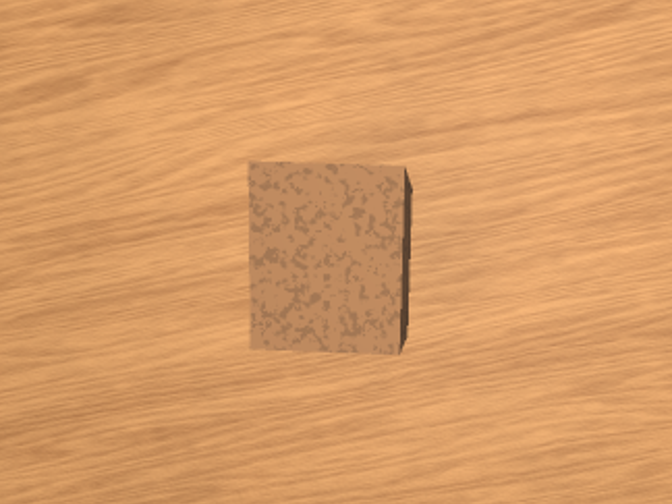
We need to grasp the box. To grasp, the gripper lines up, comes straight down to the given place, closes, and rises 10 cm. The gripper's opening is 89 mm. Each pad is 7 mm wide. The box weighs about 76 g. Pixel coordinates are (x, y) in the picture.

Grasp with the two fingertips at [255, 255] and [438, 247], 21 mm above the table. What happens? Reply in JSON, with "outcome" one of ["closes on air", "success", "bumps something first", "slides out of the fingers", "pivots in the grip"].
{"outcome": "success"}
